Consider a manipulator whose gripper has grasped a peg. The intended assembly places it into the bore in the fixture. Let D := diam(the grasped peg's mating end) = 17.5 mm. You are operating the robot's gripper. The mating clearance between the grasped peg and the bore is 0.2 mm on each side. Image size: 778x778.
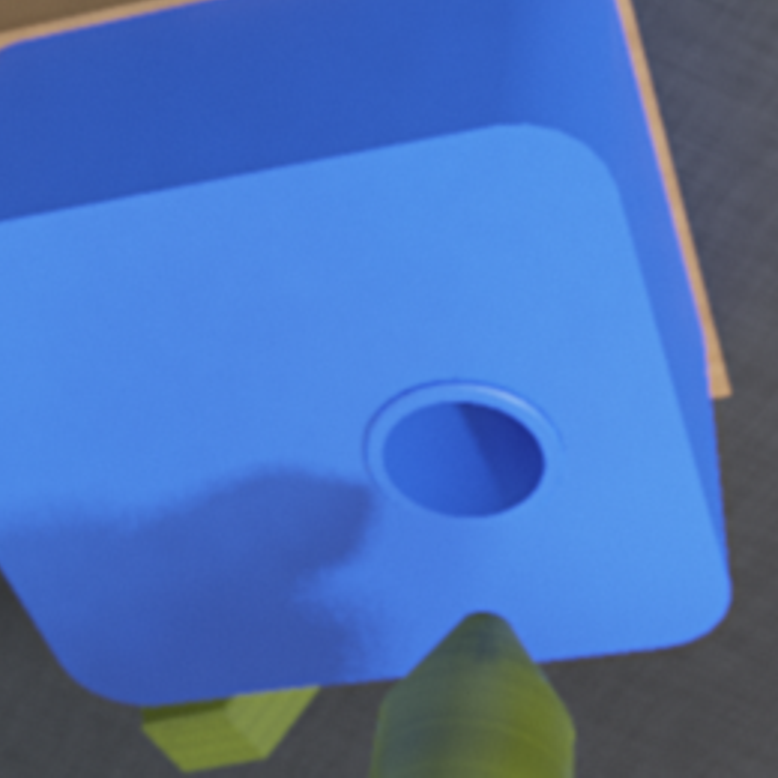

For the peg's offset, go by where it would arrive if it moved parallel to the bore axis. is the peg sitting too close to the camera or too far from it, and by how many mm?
too close to the camera, 3 mm
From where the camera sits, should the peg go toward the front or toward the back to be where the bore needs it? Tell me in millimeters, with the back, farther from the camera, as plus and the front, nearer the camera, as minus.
+3 mm
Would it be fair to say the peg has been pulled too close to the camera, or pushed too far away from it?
pulled
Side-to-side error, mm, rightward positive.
4 mm
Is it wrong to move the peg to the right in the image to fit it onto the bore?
Yes
